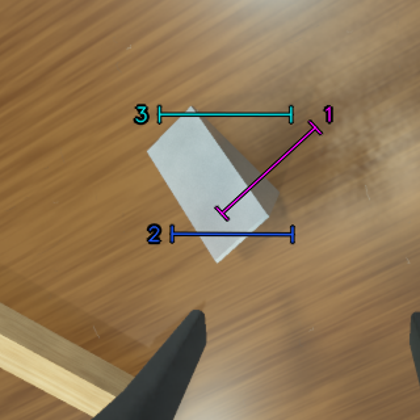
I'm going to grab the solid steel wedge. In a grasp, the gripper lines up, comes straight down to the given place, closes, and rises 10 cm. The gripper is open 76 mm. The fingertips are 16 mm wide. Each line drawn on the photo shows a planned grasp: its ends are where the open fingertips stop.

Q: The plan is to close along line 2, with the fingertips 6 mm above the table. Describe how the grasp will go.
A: It slips out as the fingers close.
